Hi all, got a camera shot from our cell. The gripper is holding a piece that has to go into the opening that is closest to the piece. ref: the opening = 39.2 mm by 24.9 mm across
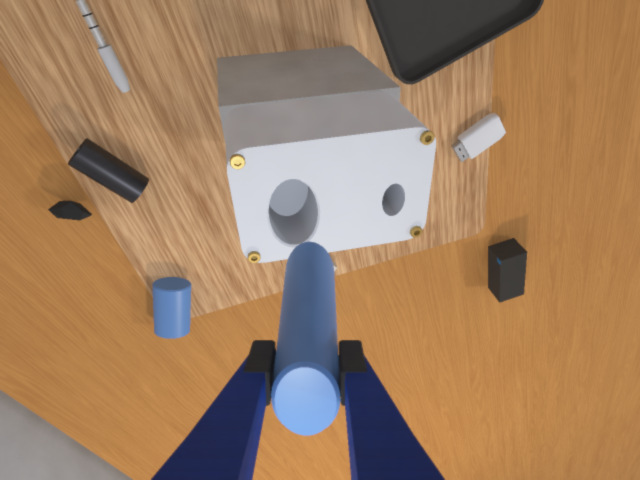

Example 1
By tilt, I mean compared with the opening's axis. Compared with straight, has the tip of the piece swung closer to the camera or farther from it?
farther

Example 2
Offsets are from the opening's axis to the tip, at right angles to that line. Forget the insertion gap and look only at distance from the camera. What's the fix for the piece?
Move it toward the camera.

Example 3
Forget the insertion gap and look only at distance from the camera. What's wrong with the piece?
Too far from the camera.

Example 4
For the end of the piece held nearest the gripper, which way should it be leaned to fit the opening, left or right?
right

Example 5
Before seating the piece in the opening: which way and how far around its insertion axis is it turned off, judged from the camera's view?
clockwise 3°

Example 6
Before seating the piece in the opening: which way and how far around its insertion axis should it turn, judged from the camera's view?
counterclockwise 3°
